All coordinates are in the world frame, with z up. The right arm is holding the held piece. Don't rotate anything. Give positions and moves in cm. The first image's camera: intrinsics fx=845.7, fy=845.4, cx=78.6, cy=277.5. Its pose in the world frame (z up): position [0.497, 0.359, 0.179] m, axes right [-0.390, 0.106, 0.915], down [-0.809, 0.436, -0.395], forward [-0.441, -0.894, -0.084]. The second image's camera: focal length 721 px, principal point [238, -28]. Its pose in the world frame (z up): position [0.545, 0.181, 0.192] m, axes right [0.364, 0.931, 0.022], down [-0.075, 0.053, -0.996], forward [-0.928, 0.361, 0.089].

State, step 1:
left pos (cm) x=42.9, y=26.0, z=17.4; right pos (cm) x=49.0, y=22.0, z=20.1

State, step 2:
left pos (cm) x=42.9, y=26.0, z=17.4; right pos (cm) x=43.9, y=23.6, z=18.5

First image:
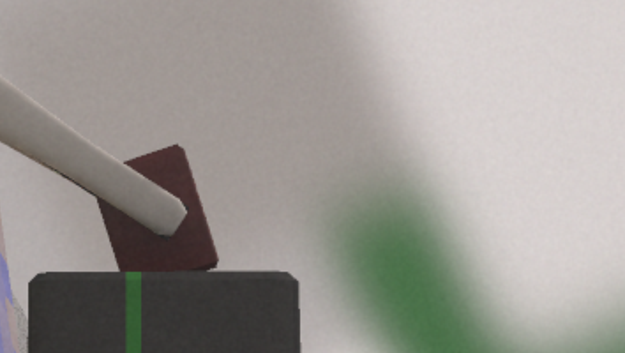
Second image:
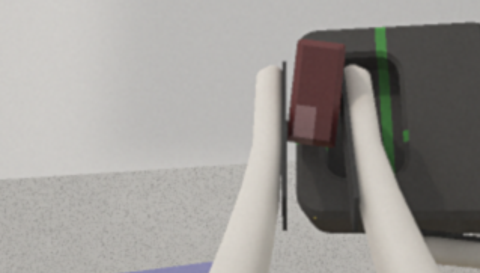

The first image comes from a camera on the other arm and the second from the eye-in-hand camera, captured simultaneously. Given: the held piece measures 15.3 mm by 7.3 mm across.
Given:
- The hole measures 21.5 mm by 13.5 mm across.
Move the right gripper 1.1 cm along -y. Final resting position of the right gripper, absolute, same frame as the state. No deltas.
x=43.9, y=22.5, z=18.5
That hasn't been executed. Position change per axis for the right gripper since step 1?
x=-5.1, y=1.6, z=-1.6
